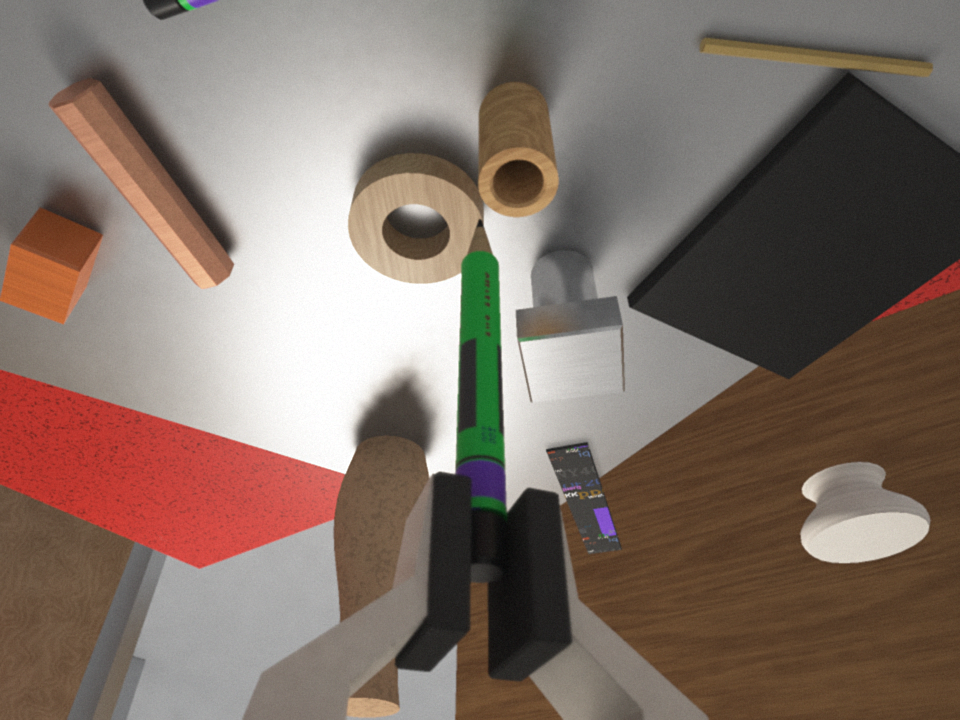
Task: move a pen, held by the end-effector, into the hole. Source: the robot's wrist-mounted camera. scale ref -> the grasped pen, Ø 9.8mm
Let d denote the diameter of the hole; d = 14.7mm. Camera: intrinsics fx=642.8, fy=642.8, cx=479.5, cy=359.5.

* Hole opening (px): (518, 184)
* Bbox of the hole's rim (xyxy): [492, 161, 543, 205]
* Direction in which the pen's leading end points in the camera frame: [0.00, -0.74, 0.67]
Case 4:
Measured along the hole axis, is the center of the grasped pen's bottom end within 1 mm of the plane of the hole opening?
No
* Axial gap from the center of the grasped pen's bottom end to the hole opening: 13.2 mm
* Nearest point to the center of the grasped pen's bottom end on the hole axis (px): (520, 211)
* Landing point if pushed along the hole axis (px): (480, 193)
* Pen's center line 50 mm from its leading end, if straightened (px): (480, 353)
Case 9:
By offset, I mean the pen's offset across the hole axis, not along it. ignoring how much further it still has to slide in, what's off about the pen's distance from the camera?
it's too far
